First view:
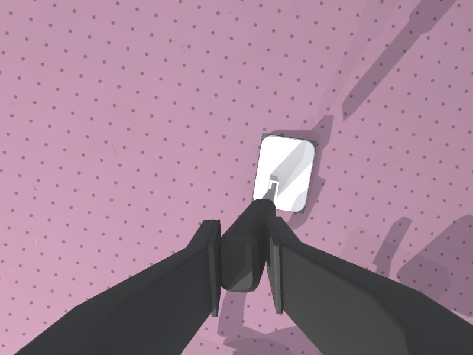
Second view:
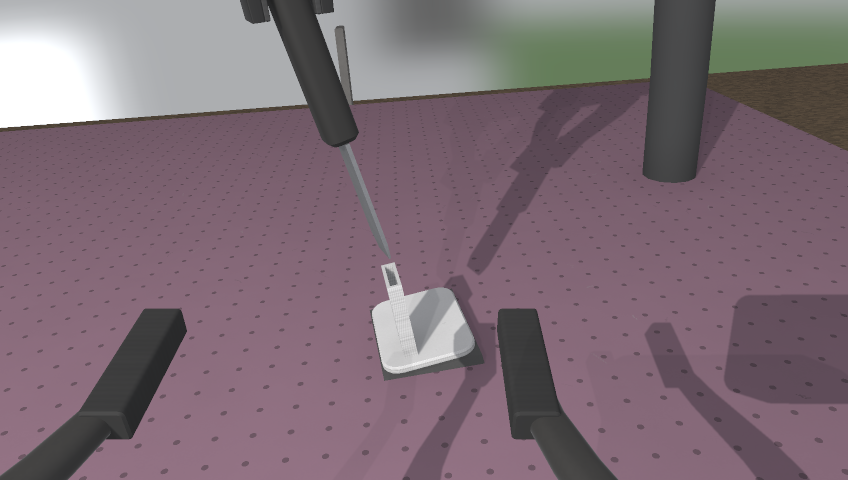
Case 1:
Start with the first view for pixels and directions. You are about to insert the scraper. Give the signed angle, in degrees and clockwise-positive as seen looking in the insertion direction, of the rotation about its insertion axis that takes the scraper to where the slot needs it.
+11°
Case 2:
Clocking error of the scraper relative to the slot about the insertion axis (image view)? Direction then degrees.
CCW 11 deg
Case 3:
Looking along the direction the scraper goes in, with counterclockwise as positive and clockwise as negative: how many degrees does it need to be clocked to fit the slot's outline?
-11°
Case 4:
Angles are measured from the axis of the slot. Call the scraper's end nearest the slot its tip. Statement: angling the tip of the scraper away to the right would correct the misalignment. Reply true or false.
false
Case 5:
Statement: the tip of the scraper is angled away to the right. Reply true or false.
true
